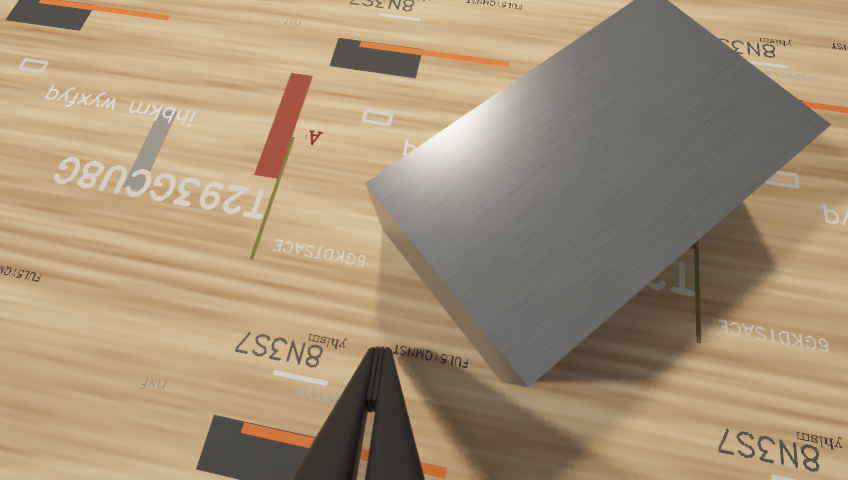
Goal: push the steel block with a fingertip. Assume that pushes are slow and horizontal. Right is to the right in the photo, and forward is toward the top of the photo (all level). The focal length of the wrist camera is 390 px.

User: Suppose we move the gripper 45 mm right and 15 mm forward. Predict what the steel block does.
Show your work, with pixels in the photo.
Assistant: The push goes from (380, 352) to (523, 302).
In the photo, it goes mostly right.
The center of mass is at (577, 183). Projected to the push's height, it's at (566, 197).
The push's line passes below the center of mass.
Pushing right, below the center of mass, turns it counterclockwise.
Answer: It slides, and turns counterclockwise by about 10° (seen from above).

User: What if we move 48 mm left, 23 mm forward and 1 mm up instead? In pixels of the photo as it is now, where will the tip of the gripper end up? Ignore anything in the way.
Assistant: (233, 277)

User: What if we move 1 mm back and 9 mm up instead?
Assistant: (376, 354)

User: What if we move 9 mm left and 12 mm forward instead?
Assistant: (353, 313)

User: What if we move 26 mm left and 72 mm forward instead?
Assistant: (315, 147)
